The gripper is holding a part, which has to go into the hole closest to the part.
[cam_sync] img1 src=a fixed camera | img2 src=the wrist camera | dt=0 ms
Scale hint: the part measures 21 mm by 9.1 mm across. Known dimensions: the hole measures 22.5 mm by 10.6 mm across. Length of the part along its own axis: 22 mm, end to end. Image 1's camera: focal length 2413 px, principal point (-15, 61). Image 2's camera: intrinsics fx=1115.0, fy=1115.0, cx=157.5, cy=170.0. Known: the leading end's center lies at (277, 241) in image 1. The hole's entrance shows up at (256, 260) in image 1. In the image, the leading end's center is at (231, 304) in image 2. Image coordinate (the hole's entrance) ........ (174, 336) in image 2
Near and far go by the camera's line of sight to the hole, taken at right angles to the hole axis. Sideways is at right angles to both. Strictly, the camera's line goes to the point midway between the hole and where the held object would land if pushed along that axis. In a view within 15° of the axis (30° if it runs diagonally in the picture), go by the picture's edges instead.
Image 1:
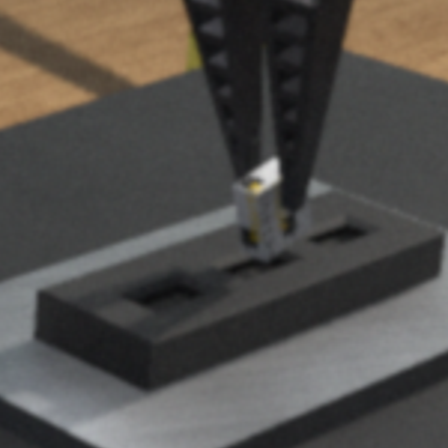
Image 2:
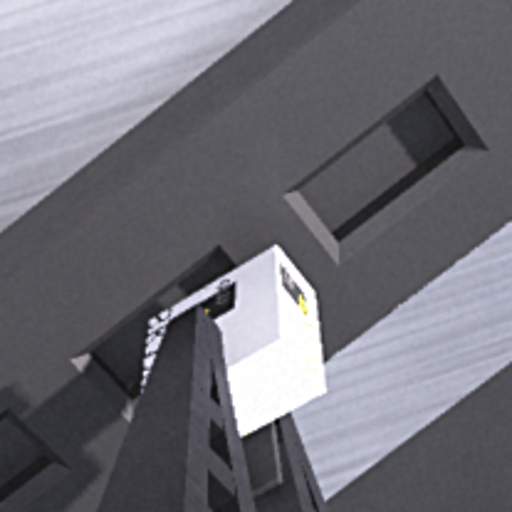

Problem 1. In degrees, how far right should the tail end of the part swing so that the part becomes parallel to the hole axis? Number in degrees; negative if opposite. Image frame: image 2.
15
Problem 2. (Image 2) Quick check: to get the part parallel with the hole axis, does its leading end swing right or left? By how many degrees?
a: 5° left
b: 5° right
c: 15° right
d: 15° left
d
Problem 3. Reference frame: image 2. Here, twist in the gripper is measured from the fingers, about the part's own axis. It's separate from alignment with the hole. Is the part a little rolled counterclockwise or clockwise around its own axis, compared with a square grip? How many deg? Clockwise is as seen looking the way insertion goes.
1° counterclockwise
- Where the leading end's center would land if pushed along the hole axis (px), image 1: (276, 252)
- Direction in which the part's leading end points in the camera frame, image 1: [0.16, 0.89, 0.43]
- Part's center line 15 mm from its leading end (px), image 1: (271, 196)
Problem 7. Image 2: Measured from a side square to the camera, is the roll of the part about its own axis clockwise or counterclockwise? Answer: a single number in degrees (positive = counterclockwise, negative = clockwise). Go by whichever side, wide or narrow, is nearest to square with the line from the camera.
36
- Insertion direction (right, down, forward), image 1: [-0.06, 0.95, 0.31]
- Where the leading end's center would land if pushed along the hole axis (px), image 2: (225, 293)
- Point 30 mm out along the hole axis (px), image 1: (266, 161)
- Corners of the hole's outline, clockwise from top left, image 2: (89, 360), (215, 262), (258, 313), (135, 408)
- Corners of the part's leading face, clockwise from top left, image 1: (243, 253), (288, 222), (310, 229), (266, 261)
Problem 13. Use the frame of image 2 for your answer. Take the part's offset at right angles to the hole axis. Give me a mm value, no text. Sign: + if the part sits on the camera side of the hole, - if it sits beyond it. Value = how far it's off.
2.9
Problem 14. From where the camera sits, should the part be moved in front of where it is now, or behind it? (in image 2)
behind
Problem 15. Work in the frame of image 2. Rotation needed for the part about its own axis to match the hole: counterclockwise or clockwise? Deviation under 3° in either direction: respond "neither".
neither
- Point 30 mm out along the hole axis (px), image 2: (223, 460)
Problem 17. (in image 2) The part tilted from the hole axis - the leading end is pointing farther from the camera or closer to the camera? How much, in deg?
0°
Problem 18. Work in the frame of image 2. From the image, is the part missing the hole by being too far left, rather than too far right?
No
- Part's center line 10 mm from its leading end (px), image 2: (230, 347)
